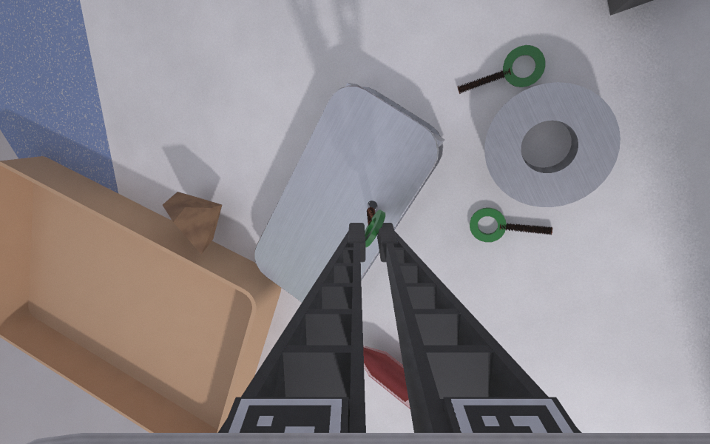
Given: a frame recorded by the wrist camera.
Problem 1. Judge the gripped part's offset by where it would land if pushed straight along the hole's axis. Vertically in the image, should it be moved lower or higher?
Higher

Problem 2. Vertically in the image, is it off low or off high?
Low

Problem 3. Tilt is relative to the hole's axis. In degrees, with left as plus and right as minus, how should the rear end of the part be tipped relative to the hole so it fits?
+18.6°
